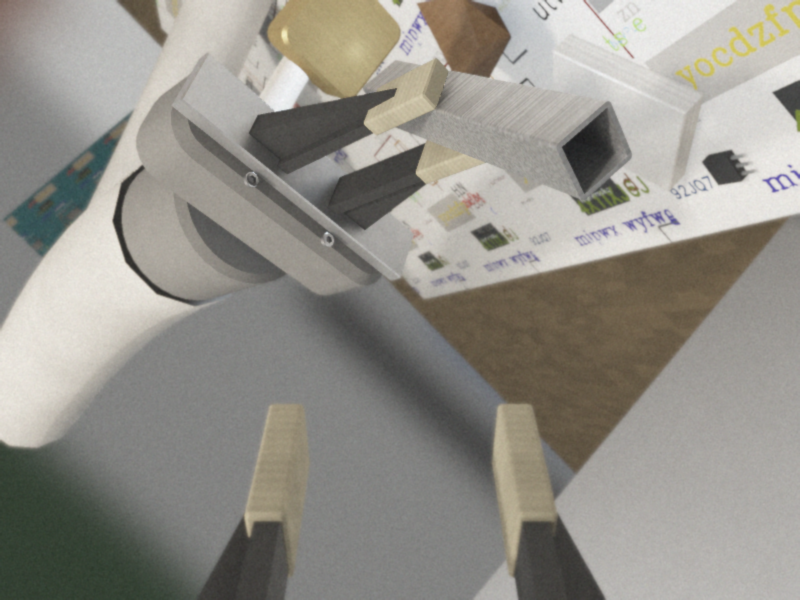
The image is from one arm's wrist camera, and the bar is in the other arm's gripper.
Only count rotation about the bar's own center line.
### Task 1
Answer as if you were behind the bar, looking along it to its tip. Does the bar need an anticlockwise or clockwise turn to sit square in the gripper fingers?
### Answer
clockwise

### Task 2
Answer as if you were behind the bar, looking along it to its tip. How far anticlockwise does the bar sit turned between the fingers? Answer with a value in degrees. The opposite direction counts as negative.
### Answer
12

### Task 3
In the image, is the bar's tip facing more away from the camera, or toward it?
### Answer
toward
